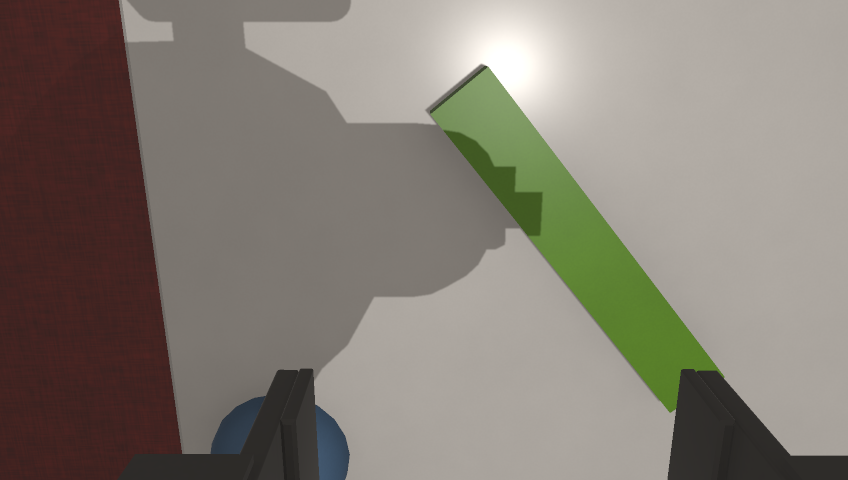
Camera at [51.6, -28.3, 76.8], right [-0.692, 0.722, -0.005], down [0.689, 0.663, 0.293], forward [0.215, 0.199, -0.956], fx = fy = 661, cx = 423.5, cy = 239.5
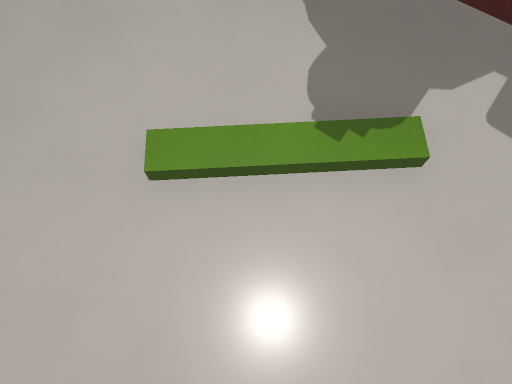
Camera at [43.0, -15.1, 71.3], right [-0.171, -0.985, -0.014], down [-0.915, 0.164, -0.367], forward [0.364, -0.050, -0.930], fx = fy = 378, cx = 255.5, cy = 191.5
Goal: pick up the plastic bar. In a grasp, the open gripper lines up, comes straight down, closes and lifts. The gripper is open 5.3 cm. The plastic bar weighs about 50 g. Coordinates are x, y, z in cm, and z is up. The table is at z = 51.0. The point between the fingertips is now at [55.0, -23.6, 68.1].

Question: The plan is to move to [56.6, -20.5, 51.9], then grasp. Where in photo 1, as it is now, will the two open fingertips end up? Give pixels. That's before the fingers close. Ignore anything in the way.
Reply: [414, 272] and [547, 272]

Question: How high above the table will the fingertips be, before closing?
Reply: 0.9 cm

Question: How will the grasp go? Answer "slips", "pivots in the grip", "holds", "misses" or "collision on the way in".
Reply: collision on the way in
